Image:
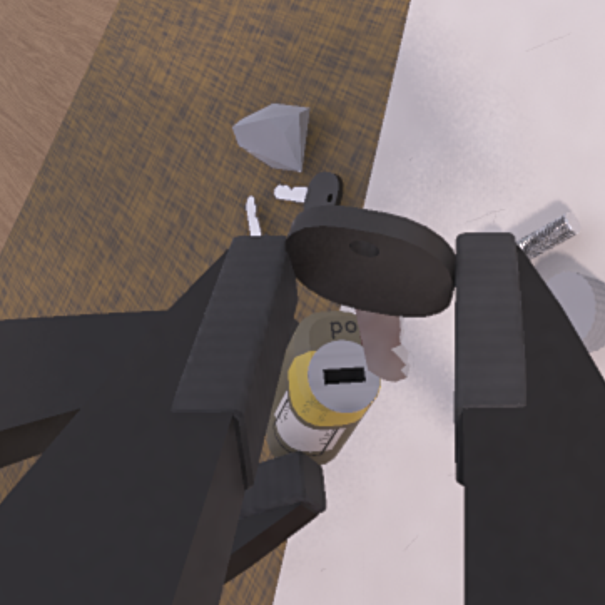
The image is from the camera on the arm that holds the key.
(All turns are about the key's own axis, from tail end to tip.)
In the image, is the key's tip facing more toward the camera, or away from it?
Away
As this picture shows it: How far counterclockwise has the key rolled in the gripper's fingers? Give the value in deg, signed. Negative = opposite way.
-12
